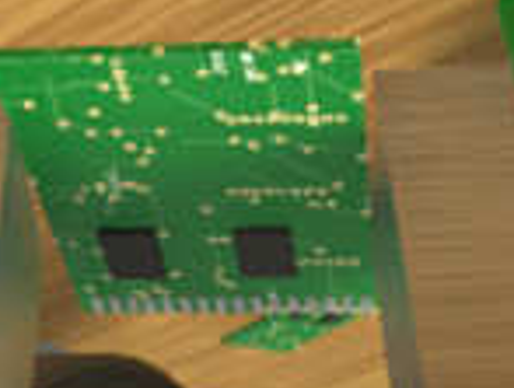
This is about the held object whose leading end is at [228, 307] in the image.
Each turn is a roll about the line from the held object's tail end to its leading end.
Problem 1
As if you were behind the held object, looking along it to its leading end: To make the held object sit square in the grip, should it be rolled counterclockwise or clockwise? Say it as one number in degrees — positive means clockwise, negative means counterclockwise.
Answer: -5
